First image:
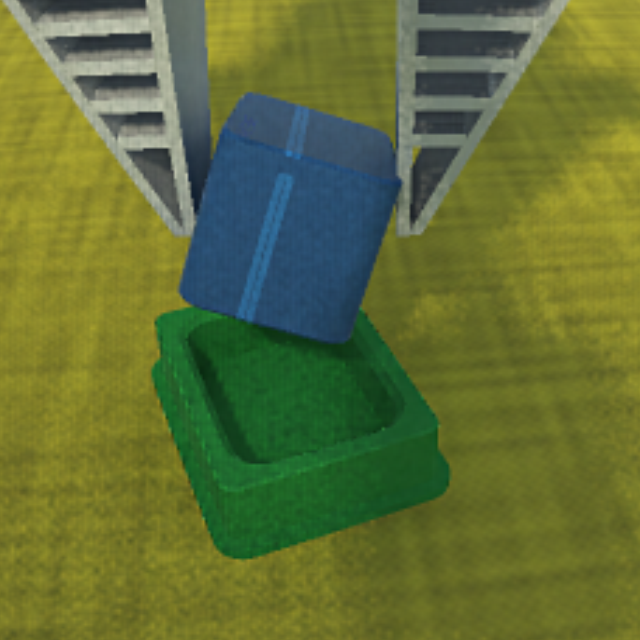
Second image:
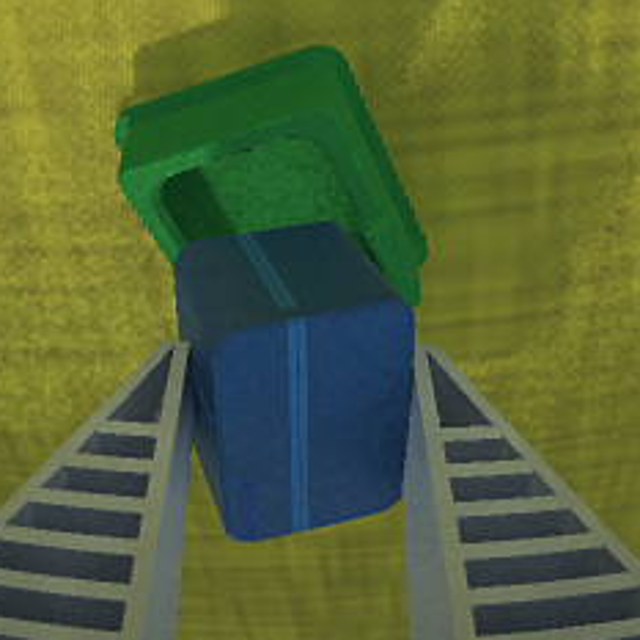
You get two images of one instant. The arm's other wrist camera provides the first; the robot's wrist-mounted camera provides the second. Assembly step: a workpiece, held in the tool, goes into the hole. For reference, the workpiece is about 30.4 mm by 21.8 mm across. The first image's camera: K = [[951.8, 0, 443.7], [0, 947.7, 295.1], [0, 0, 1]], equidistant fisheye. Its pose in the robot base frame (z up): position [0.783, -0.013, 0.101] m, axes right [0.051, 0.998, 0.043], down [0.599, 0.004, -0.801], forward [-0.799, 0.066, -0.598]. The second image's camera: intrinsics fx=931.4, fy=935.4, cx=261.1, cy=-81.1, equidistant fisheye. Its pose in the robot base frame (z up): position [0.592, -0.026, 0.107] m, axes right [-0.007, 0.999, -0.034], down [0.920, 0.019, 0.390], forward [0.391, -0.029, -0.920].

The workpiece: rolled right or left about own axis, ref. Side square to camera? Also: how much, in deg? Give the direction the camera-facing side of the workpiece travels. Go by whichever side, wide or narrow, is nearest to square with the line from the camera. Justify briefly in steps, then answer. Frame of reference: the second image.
Across its leading end, its midline runs from (182, 348) to (342, 320)
Square to the camera, that would run from (190, 372) to (336, 296)
So it's rolled about 22° right
So: Right, 22 degrees
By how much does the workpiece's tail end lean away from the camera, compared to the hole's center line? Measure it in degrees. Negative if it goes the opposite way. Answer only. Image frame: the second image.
-17
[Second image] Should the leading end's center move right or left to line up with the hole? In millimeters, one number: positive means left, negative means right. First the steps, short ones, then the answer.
Leading end at (264, 335), hole at (276, 247)
Gap along the axis ≈ 15.6 mm
Pushed straight in, it lands at (267, 251)
Its miss has a component of 8.3 px left
Scale that way ≈ 7.27 px/mm
Offset = 8.3 / 7.27 = 1.1 mm
So: -1.1
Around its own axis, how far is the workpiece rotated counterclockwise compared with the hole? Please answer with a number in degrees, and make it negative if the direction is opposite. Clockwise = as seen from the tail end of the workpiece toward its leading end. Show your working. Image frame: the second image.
Across its leading end, its midline runs from (182, 348) to (342, 320)
Matched to the hole, that would run from (191, 373) to (336, 294)
So it's rolled about 23° clockwise
So: -23
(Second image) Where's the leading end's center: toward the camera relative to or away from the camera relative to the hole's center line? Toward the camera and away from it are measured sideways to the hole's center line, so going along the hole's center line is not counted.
Away
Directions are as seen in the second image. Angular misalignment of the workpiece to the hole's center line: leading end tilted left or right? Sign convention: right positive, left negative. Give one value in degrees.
-17
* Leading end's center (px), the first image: (269, 282)
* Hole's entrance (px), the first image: (285, 367)
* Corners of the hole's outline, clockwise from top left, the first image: (180, 322), (323, 286), (407, 416), (241, 465)
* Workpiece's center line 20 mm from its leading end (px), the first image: (313, 140)
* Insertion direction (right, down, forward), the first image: [-0.04, 0.80, 0.60]
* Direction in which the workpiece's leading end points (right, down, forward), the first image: [-0.33, 0.89, 0.31]
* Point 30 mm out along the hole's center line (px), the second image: (270, 421)
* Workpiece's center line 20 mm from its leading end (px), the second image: (315, 427)
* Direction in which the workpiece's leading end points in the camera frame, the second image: [-0.27, -0.12, 0.96]
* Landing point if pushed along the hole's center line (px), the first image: (277, 371)
